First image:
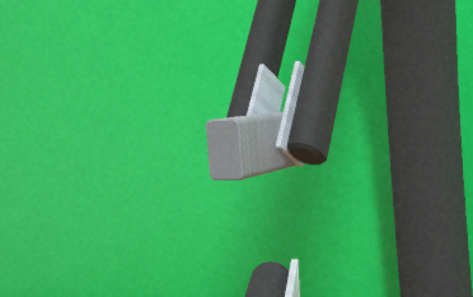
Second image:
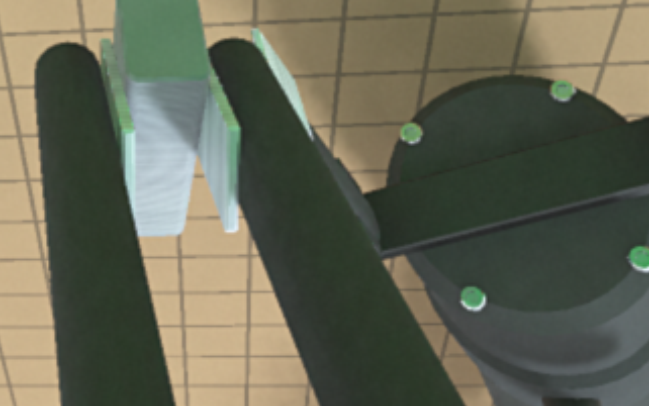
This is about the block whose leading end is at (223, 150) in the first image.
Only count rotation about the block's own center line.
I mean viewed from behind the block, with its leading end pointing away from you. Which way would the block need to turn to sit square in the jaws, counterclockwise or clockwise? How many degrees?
0 deg

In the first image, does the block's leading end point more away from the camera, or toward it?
Toward

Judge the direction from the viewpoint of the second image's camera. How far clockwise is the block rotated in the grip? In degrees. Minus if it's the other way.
0

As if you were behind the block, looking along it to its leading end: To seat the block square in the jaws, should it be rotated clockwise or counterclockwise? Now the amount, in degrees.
0 deg
